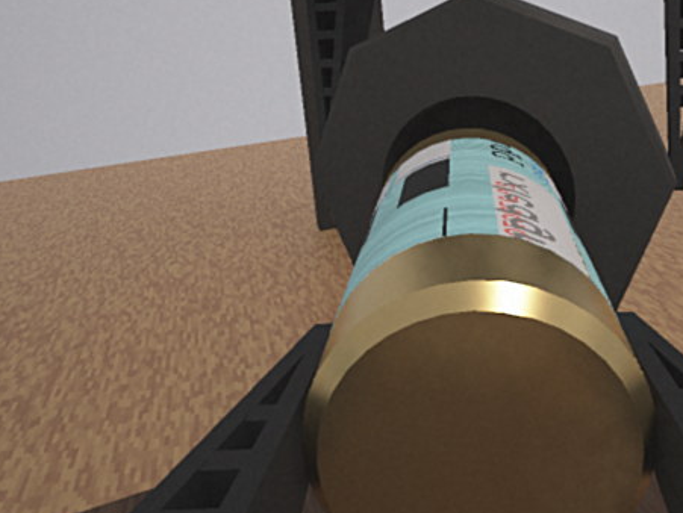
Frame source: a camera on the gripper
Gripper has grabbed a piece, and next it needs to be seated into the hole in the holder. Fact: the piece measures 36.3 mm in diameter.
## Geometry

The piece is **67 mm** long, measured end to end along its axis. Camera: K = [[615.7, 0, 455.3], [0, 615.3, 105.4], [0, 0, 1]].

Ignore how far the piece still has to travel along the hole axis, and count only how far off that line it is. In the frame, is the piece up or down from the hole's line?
It's down from the line in the frame.

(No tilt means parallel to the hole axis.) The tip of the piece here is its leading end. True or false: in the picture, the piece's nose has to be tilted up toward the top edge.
False

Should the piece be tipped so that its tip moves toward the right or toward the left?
Its tip should move toward the right.
